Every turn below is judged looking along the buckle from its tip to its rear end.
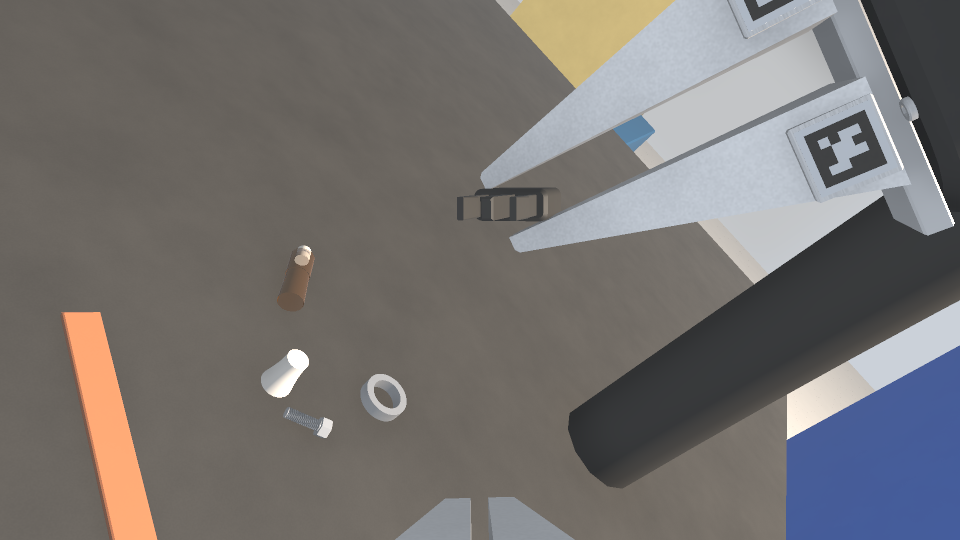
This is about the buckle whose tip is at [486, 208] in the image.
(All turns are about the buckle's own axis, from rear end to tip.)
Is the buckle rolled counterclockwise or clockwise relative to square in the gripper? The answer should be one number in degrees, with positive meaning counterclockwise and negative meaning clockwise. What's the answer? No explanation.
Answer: -25
